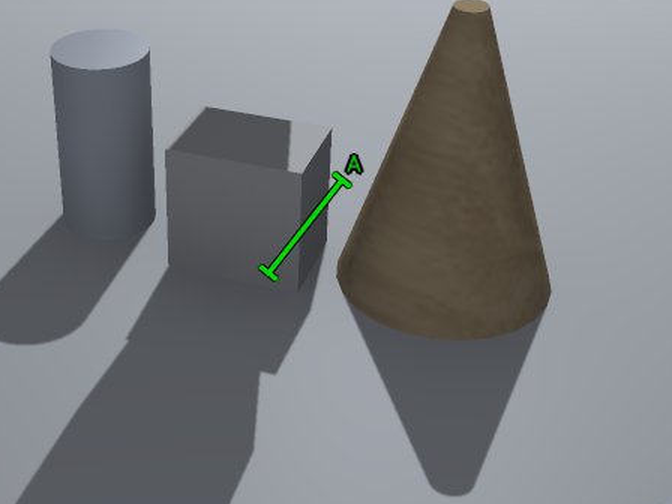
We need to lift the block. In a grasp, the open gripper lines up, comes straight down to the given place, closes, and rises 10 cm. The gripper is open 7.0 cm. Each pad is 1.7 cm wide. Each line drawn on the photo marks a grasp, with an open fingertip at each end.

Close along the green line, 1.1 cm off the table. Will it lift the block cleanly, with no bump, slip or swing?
Yes.
